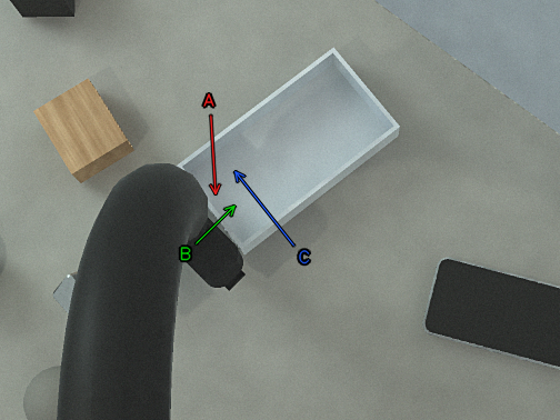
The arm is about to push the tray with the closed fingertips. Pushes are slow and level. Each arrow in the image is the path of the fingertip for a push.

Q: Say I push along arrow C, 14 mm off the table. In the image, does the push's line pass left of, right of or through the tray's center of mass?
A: Left of it

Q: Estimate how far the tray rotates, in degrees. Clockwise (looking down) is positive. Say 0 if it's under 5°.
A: 40
